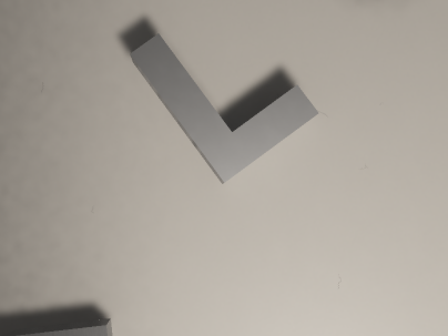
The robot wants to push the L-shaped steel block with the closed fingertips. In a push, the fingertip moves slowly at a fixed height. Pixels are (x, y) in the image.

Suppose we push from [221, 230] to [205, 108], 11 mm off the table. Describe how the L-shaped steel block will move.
It slides along with almost no turn.
